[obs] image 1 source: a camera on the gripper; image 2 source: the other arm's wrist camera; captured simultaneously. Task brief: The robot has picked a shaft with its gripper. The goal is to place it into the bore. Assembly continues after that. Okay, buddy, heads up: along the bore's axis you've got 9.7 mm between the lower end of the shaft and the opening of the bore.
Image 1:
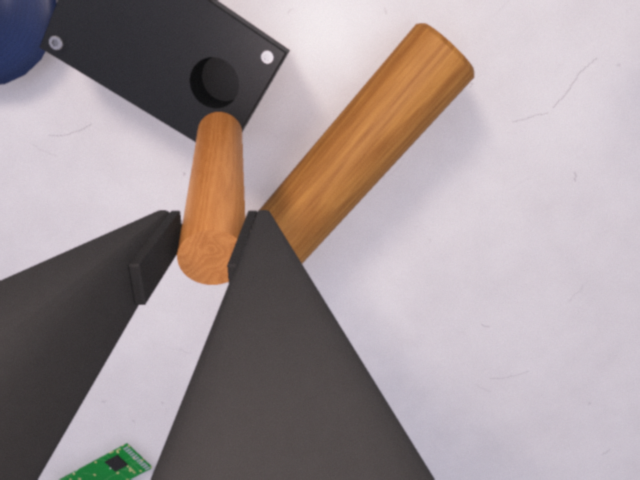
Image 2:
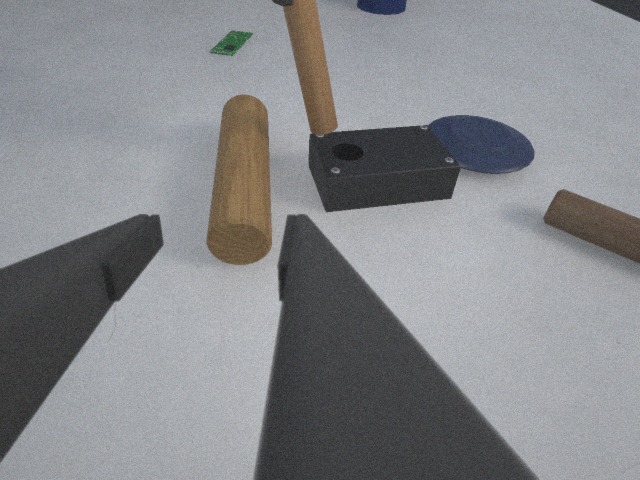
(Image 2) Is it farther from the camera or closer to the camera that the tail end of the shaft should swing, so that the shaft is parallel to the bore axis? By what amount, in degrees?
1° closer
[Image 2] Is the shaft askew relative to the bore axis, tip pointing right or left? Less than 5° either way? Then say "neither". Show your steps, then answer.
Tip at (324, 127)
50 mm back along its center line: (307, 43)
If it were straight, that would be at (329, 42)
The difference has a component of 21.8 px left
At about 1.87 px/mm, that's 21.8 / 1.87 = 11.7 mm
Its tail end leans asin(11.7 / 50) = 14° that way, so its tip points right
Final answer: Right
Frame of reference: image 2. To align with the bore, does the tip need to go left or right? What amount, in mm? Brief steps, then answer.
Tip at (324, 127), bore at (347, 151)
Gap along the axis ≈ 9.7 mm
Pushed straight in, it lands at (323, 141)
Its miss has a component of 25.0 px left
Scale that way ≈ 1.63 px/mm
Offset = 25.0 / 1.63 = 15.3 mm
Final answer: 15.3 mm right
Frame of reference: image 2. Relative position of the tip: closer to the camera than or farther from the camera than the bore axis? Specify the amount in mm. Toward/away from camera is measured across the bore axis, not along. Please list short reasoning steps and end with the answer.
Image 2: tip at (324, 127), bore at (347, 151)
Image 1: tip at (220, 133), bore at (214, 83)
Let g be the gap along the axis, d the offset away from image 2's camera, and s the offset to the right in image 2
s ≈ -15.3 mm
In image 2 it looks 13.0 mm out along the axis: 0.85 g + 0.52 d + 0.02 s = 13.0
In image 1 it looks 7.2 mm out along the axis: 0.22 g + 0.94 d + 0.25 s = 7.2
Solving: g = 9.9 mm, d = 9.4 mm
Final answer: 9.4 mm farther
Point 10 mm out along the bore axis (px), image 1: (209, 86)
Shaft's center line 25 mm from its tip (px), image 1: (218, 160)
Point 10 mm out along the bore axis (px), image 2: (349, 137)
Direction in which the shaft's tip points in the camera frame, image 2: [0.19, 0.74, 0.65]
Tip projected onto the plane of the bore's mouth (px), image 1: (224, 128)
